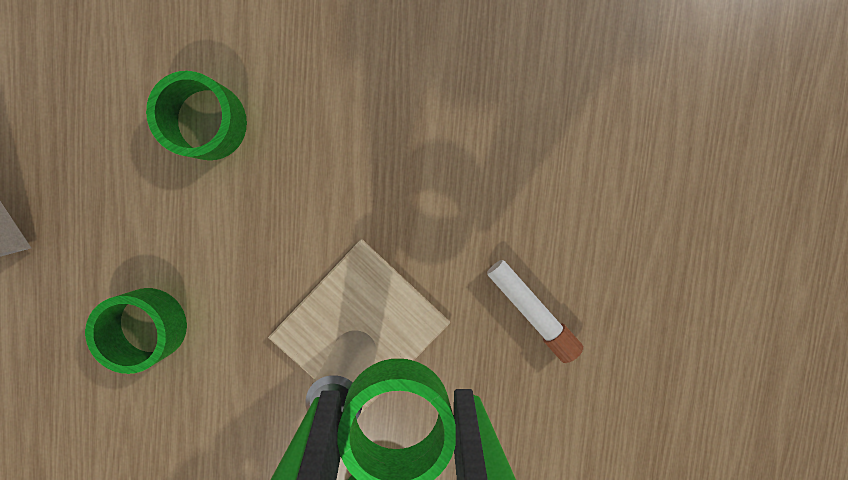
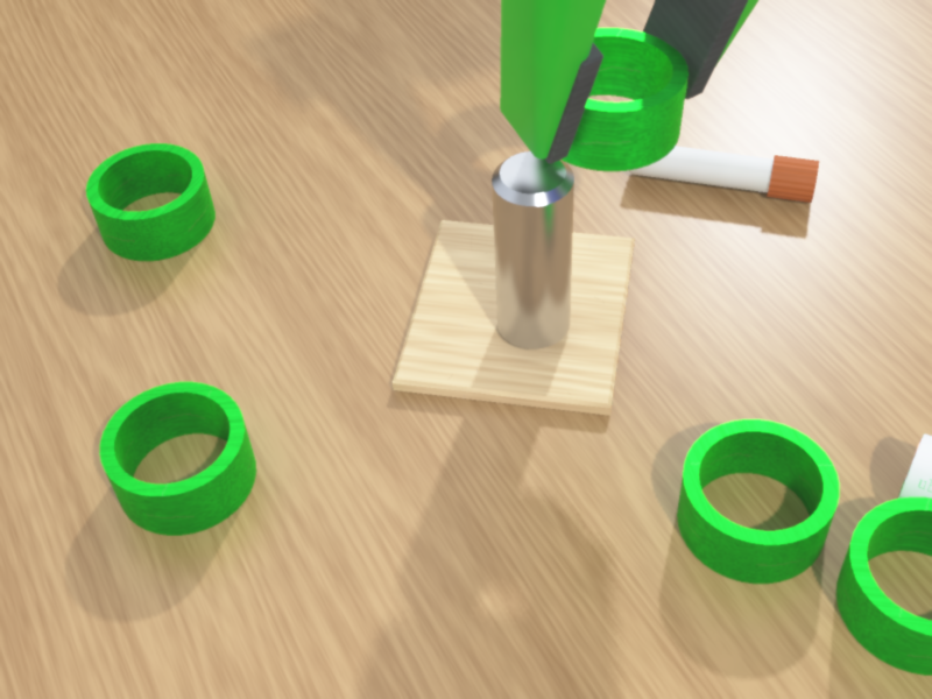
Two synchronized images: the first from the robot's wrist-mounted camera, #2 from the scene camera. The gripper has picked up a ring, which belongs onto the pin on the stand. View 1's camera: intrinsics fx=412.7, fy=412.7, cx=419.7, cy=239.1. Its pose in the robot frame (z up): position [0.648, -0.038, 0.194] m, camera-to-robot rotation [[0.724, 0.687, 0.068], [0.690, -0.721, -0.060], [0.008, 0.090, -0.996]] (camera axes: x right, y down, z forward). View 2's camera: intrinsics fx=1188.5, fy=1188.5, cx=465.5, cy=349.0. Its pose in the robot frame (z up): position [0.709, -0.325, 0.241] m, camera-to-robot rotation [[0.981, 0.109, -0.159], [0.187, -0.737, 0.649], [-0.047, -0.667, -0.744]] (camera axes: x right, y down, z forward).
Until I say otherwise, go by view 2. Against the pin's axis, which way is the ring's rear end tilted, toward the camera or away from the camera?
away

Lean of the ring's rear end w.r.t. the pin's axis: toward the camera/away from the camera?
away

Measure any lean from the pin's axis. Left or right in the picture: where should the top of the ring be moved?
Left

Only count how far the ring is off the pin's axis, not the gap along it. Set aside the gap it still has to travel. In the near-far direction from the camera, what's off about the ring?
It's too far from the camera.

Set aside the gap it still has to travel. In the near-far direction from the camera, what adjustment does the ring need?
Move it nearer the camera.
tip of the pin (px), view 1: (332, 405)
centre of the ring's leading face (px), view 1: (397, 408)
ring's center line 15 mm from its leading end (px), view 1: (397, 433)
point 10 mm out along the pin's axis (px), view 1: (326, 421)
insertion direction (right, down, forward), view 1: [-0.01, -0.09, 1.00]
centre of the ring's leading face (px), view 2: (607, 128)
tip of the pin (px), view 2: (532, 172)
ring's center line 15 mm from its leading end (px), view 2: (611, 75)
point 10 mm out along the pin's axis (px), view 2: (532, 138)
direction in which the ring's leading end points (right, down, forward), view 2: [0.01, 0.69, 0.72]
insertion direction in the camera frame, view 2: [0.05, 0.67, 0.74]
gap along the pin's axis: 3 mm
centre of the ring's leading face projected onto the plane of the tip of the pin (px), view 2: (606, 137)
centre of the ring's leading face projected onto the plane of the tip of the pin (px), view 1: (397, 404)

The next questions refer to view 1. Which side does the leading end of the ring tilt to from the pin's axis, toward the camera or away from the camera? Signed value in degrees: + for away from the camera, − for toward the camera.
1
